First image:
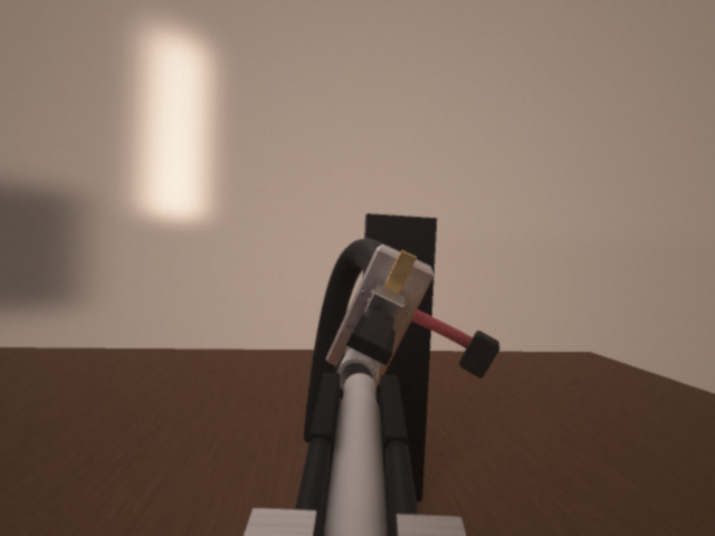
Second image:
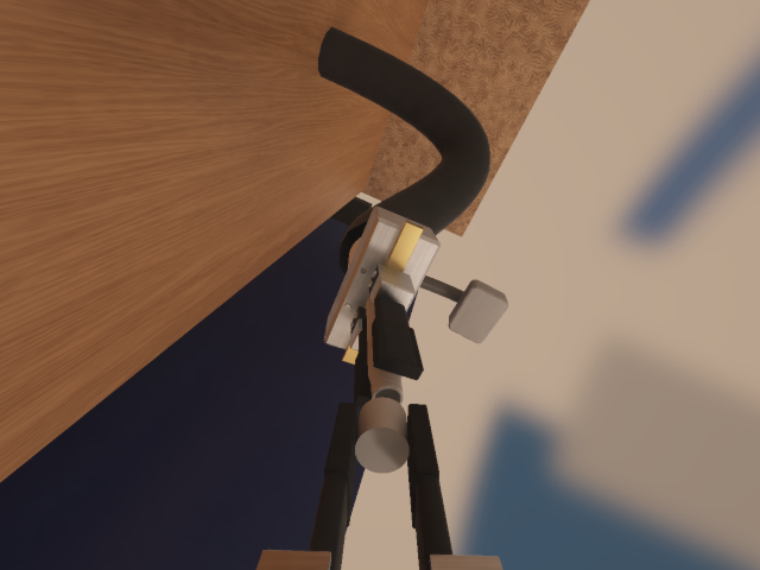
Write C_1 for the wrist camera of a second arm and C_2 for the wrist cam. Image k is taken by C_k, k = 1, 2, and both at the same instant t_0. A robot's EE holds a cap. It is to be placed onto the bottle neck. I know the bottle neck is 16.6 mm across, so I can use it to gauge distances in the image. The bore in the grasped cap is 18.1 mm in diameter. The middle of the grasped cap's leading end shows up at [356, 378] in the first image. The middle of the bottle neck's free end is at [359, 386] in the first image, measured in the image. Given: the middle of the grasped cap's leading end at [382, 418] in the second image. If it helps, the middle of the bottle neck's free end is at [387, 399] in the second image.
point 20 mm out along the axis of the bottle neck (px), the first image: [360, 365]
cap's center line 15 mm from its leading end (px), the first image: [360, 366]
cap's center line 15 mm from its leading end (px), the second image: [382, 439]
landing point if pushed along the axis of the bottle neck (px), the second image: [381, 400]
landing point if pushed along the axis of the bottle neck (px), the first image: [356, 391]
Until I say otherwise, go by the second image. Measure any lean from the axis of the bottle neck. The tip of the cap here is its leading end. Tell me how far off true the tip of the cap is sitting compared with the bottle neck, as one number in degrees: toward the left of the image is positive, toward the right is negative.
-3°
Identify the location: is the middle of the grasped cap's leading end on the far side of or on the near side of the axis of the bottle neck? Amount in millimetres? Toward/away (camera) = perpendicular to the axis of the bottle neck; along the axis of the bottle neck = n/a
0.5 mm to the far side
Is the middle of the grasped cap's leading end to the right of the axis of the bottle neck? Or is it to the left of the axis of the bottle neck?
left
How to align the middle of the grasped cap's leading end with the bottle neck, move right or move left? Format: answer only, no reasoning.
right
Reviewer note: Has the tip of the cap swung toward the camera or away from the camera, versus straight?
The tip has swung 11° away from the camera.
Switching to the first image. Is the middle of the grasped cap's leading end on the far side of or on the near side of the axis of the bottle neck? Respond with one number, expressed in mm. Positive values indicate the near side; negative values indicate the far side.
-2.7
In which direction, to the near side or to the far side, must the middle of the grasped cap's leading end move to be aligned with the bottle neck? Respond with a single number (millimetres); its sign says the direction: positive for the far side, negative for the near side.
-2.7
